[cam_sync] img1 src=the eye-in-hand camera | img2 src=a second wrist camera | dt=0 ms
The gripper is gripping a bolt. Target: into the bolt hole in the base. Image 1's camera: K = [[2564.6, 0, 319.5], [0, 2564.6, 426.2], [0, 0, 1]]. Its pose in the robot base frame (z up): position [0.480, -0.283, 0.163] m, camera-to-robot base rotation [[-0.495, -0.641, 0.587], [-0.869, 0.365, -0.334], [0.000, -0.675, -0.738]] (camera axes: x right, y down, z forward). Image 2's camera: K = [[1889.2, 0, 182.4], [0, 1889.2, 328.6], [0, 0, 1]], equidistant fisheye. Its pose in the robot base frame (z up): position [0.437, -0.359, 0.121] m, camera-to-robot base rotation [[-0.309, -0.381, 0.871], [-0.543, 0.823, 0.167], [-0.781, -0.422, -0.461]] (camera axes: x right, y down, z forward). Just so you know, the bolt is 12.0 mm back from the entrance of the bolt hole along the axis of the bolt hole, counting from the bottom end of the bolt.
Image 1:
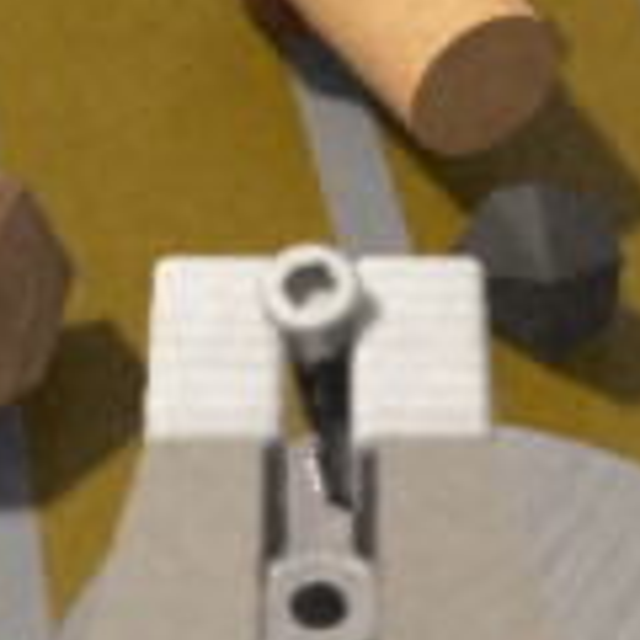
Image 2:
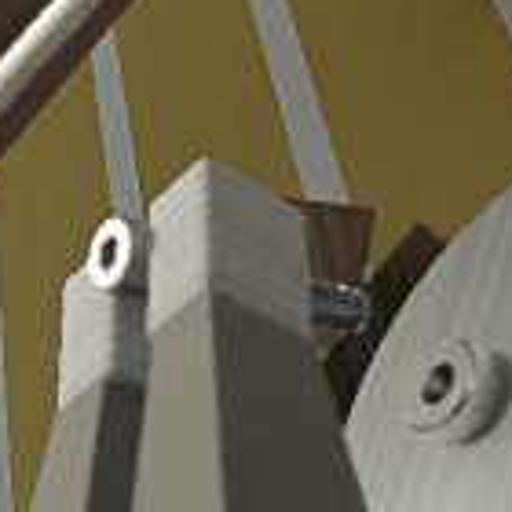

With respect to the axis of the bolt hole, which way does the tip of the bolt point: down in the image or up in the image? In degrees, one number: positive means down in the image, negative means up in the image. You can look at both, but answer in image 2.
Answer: -13
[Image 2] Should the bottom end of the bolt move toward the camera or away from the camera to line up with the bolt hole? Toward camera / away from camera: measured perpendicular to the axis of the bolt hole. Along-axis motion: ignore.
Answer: away
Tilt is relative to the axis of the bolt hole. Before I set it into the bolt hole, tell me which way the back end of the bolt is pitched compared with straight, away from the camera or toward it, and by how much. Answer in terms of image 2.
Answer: Toward the camera by 8°
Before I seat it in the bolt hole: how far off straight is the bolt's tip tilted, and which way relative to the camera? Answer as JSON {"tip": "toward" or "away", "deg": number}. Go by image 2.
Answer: {"tip": "away", "deg": 8}
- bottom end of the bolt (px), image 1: [347, 487]
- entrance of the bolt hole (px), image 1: [318, 605]
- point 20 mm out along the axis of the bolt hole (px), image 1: [318, 411]
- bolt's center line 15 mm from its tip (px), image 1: [327, 378]
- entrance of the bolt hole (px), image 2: [438, 383]
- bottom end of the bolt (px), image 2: [356, 312]
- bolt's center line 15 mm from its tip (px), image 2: [219, 279]
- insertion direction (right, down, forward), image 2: [0.78, 0.42, 0.46]
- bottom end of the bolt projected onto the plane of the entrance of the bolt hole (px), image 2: [452, 368]
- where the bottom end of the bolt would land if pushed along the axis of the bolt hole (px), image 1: [346, 599]
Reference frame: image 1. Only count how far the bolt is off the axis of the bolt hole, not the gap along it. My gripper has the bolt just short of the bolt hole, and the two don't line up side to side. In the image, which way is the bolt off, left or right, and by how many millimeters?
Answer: Right, 2 mm
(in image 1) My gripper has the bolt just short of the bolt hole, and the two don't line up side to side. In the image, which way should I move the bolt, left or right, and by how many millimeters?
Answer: Left, 2 mm
